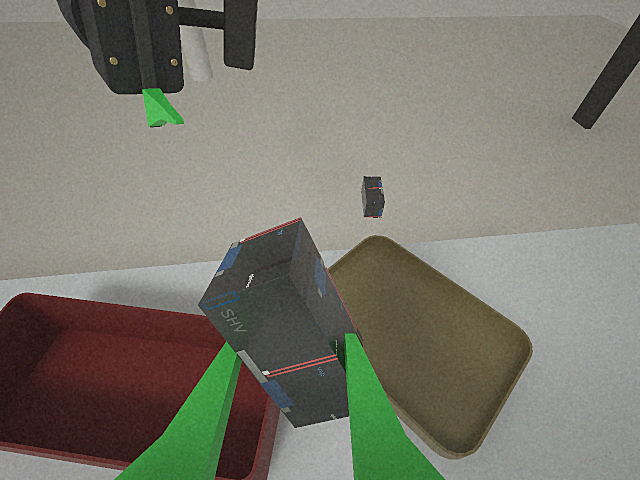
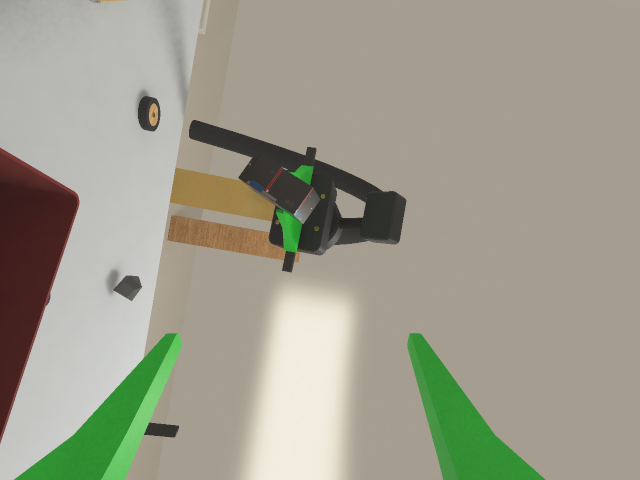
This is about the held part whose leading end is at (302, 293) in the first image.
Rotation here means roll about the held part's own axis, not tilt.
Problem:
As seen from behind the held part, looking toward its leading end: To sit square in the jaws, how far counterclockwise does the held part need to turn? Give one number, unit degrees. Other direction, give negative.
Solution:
-24

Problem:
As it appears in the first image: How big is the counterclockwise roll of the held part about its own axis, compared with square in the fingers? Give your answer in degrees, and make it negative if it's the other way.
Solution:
24

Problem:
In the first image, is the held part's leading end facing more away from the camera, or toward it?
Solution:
Away

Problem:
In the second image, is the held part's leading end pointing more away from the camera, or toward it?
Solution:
Toward
